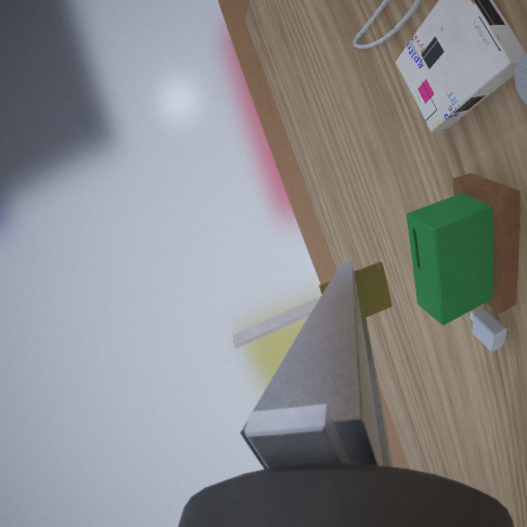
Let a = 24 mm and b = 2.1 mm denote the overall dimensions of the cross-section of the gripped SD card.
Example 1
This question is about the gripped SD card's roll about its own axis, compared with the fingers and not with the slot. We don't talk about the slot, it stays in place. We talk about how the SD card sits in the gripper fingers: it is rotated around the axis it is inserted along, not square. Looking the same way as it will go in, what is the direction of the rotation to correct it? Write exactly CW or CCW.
CW
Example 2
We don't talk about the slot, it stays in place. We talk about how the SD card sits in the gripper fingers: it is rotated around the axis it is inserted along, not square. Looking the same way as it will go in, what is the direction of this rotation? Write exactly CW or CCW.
CCW
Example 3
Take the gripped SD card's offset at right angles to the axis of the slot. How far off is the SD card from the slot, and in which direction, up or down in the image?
10.2 mm down
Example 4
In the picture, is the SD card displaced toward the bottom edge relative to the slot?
Yes
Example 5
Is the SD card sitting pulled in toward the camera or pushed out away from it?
Pulled in toward the camera, 14.5 mm.
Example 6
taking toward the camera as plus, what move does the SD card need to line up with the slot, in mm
-14.5 mm
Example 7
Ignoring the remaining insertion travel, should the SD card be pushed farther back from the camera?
Yes.
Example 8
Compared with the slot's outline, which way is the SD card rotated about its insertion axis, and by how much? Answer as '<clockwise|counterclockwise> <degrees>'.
counterclockwise 10
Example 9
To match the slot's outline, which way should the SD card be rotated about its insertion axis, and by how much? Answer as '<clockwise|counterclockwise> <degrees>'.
clockwise 10
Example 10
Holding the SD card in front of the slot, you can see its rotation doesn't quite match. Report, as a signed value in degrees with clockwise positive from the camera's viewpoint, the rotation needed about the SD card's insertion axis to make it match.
+10 degrees
